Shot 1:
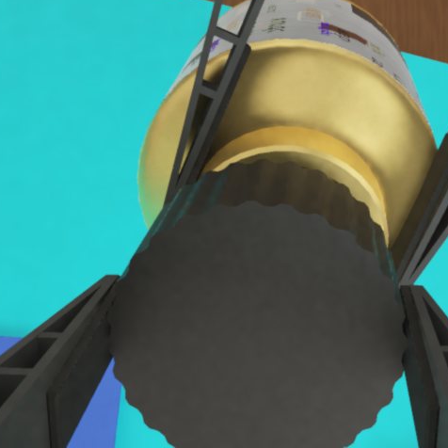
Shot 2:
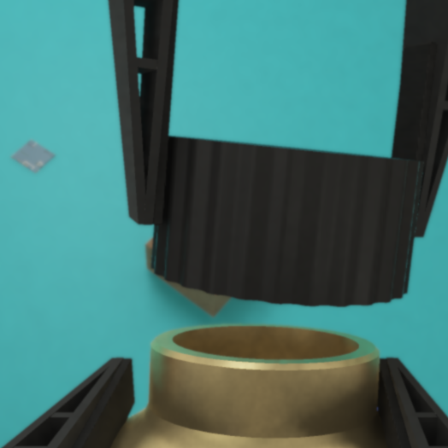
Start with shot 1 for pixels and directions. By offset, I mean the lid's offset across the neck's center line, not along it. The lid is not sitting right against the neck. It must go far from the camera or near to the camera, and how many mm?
Near to the camera, by 2 mm.
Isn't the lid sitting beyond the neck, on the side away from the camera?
Yes
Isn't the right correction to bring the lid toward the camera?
Yes
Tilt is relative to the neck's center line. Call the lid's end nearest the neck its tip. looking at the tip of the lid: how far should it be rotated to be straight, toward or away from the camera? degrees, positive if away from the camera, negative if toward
-7°
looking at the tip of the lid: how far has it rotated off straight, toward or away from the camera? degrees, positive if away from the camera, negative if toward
+7°
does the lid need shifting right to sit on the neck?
yes
